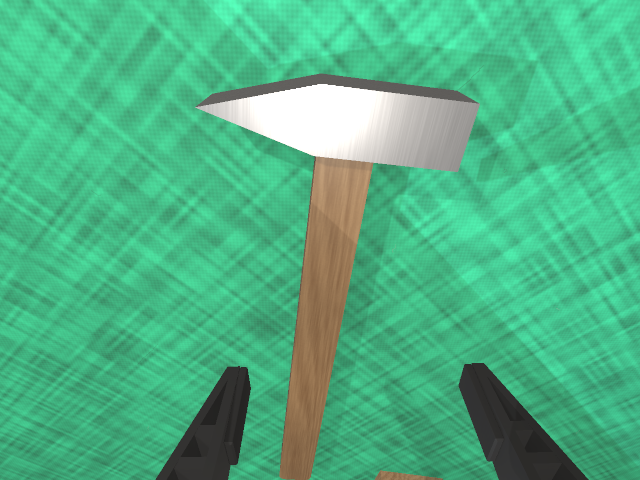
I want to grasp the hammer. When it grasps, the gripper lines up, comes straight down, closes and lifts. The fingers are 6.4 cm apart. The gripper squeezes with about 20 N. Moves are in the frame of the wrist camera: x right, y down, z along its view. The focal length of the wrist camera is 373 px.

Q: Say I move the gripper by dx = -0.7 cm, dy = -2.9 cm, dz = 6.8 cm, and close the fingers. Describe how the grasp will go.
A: It swings in the fingers, since they grip too far from its center of mass.

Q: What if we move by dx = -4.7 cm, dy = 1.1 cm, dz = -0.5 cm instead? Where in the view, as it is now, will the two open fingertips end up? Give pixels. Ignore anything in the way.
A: (84, 421) and (305, 418)

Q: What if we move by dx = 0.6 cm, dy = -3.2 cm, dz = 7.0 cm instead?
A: (288, 259) and (419, 257)

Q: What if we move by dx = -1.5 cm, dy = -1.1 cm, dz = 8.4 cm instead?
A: (251, 298) and (372, 296)

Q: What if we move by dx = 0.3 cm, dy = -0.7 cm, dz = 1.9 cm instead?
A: (267, 338) and (448, 336)

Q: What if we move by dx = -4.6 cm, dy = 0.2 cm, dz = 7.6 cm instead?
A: (187, 325) and (313, 323)

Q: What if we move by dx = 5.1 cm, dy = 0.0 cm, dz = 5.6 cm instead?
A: (385, 331) and (526, 329)

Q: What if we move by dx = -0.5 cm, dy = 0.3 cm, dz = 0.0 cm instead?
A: (233, 387) and (444, 384)
